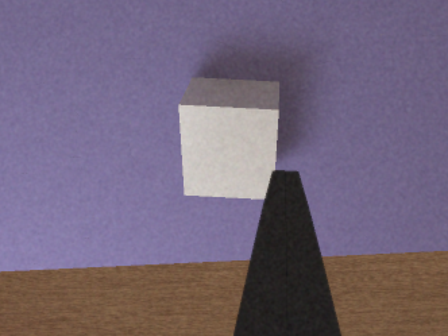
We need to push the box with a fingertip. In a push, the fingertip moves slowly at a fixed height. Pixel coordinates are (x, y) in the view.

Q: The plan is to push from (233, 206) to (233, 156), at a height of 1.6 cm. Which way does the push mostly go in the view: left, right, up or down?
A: up

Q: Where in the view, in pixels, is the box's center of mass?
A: (232, 137)

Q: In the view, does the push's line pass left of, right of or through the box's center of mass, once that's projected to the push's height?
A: Through it

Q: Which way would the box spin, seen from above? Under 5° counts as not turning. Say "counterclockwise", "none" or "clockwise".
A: none
